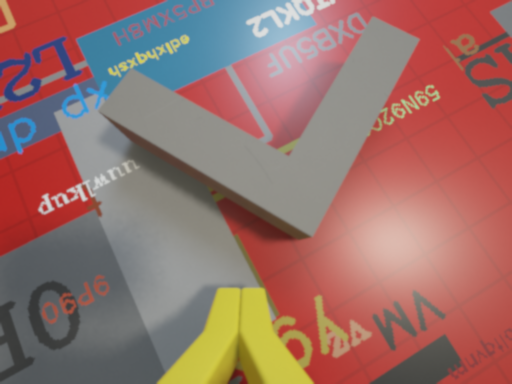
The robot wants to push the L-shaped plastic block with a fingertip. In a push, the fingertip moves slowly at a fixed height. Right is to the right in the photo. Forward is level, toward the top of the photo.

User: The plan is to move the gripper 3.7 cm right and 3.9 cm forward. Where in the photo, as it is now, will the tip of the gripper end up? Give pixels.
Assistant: [334, 197]

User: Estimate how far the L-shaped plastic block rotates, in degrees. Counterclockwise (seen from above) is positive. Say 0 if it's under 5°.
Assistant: 23

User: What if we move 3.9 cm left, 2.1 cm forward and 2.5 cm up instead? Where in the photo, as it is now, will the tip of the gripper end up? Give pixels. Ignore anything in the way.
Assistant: [106, 243]
